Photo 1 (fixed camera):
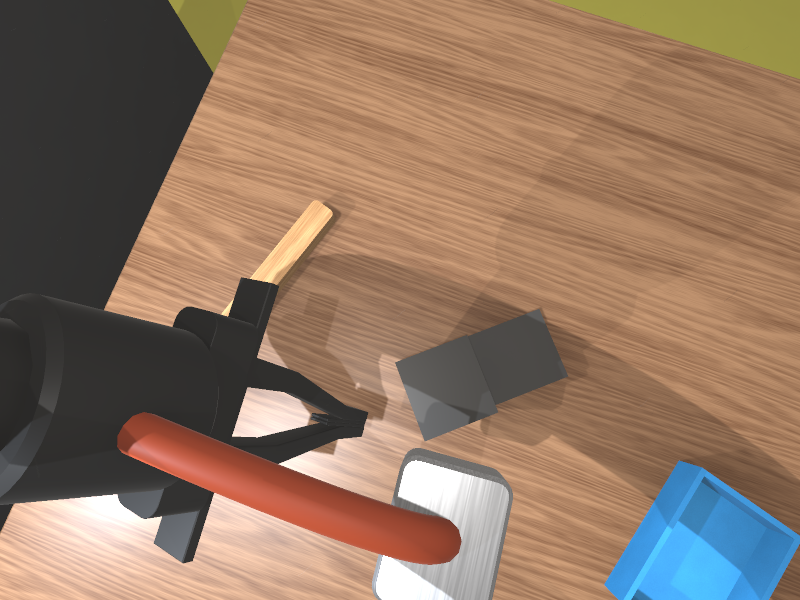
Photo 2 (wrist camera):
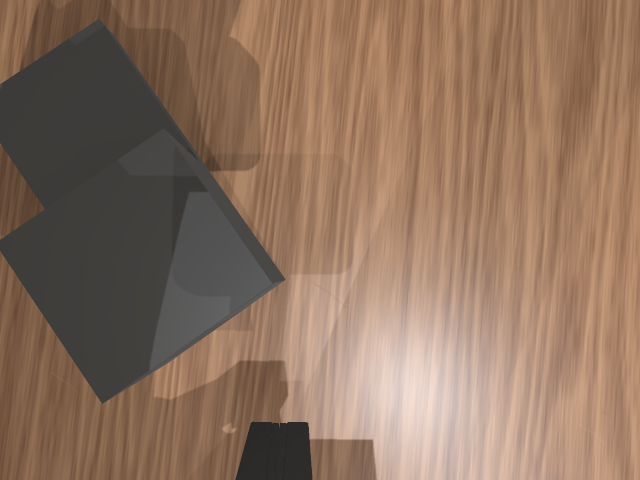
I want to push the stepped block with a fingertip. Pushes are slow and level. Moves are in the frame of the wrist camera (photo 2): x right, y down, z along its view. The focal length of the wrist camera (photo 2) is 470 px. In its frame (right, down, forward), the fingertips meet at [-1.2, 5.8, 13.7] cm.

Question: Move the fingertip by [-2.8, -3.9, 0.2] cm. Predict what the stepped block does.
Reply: It slides along with almost no turn.

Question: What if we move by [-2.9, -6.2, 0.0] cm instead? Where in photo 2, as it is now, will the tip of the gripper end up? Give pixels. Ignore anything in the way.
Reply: [180, 224]

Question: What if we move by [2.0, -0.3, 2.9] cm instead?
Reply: [345, 396]

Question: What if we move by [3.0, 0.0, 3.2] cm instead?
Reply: [372, 401]

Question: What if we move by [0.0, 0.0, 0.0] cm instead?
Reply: [281, 438]

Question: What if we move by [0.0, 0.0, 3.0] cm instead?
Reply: [287, 402]
